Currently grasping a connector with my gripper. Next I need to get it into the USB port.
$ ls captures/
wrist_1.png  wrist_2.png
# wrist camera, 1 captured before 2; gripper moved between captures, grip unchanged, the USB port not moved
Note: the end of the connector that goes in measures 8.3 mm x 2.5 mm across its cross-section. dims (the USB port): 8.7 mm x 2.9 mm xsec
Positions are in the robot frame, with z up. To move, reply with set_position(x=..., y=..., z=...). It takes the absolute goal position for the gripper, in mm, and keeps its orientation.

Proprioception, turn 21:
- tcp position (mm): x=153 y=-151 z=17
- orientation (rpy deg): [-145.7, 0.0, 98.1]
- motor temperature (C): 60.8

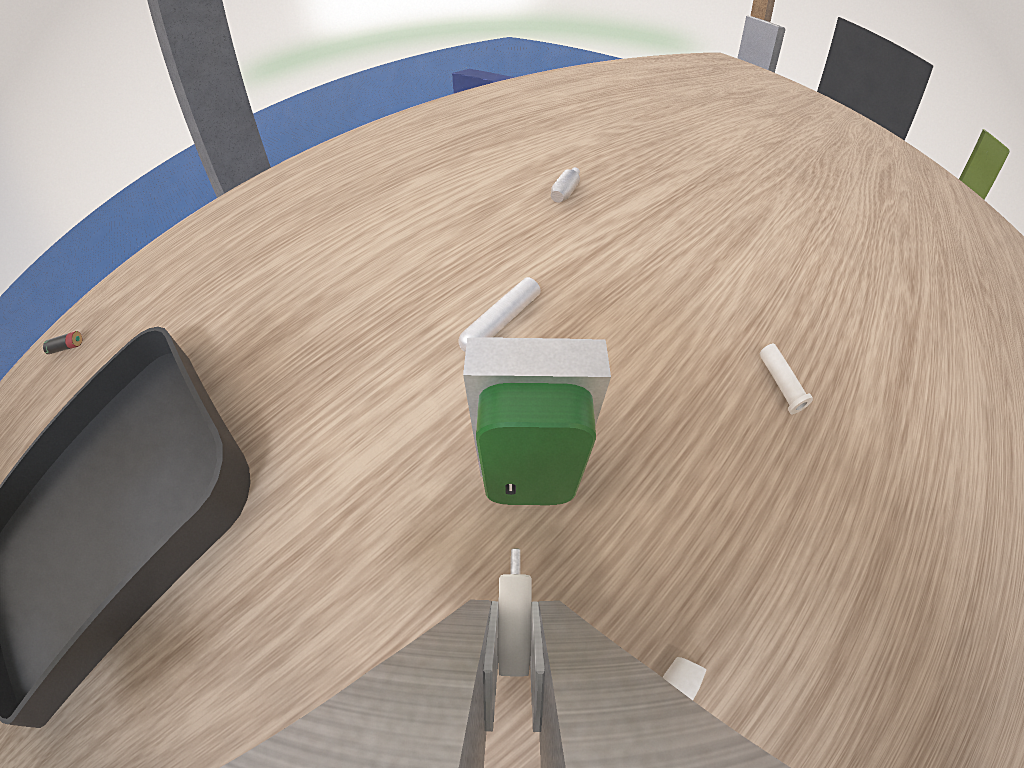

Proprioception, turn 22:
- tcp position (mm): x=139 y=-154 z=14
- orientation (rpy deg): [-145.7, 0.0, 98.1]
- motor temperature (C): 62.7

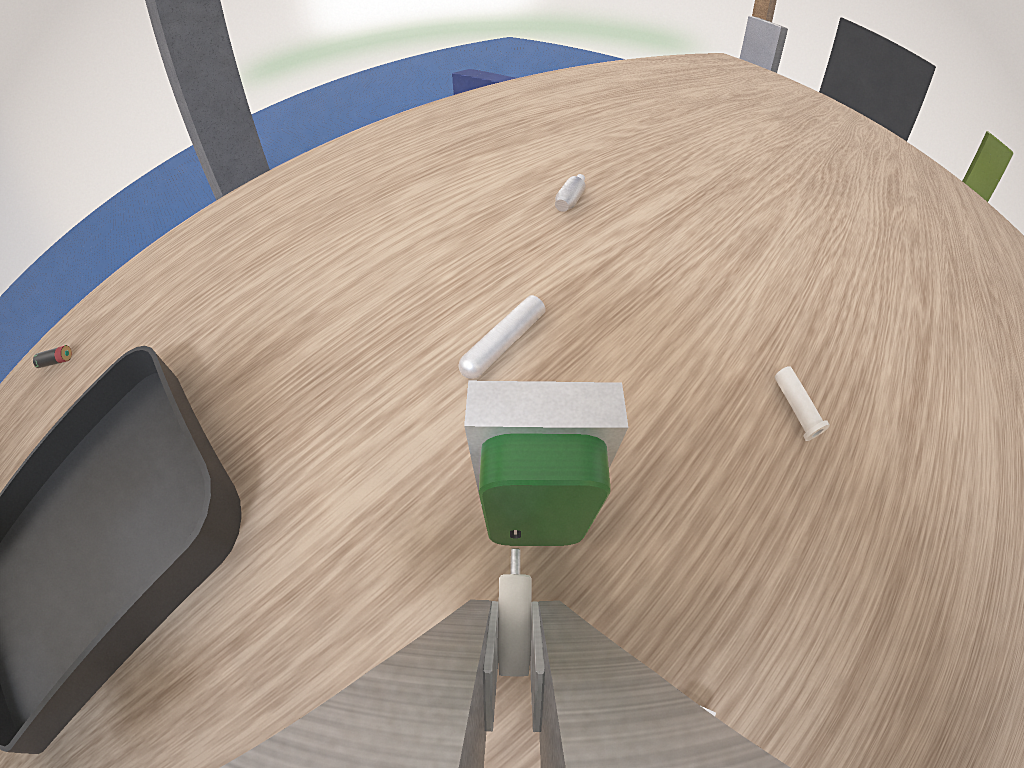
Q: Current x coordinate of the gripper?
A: 139
